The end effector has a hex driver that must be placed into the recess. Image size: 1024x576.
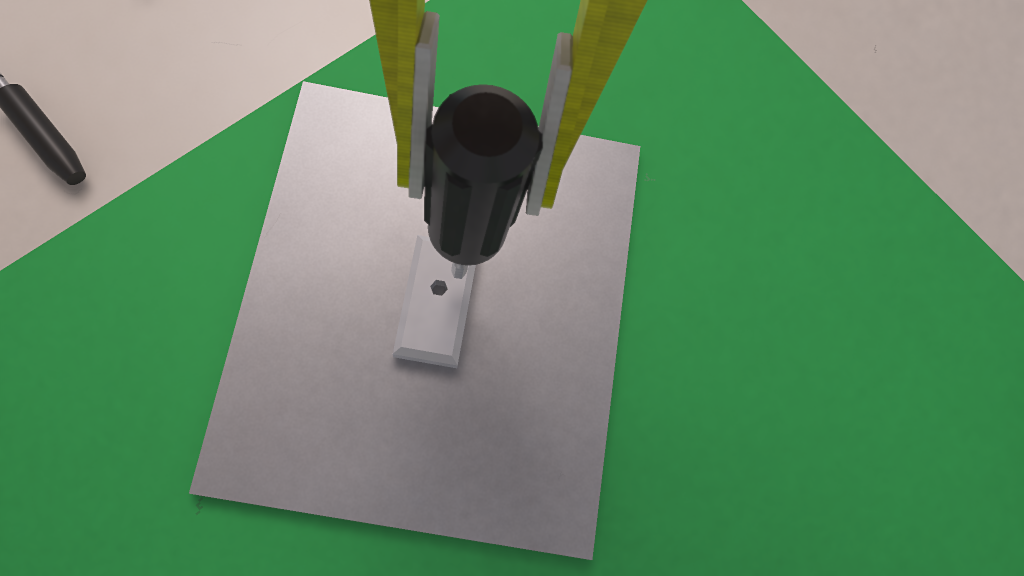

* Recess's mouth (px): [439, 287]
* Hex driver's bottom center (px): [458, 272]
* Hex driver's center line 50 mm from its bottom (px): [472, 201]
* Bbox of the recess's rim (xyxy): [430, 279, 447, 295]
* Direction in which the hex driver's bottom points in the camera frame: [-0.11, 0.26, 0.96]
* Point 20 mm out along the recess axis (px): [440, 263]
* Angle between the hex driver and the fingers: 25.3°

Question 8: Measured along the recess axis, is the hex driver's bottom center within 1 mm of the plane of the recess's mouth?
No
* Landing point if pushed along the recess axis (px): [457, 280]
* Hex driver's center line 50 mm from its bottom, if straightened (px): [468, 192]
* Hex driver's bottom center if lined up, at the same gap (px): [439, 279]

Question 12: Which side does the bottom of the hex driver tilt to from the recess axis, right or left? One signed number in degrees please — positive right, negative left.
-1.0

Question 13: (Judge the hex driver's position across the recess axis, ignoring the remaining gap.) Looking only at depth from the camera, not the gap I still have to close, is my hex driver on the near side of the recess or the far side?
It's on the far side.

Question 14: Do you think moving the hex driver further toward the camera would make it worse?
No

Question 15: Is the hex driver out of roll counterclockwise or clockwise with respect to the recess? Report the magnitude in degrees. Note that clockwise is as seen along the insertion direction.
Counterclockwise, 2.5°

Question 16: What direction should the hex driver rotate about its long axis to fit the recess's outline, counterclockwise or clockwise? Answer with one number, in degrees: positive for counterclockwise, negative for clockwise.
-2.5

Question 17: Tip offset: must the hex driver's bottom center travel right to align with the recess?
No

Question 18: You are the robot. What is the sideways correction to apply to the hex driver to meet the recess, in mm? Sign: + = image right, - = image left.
-4.7 mm
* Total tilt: 2.2°
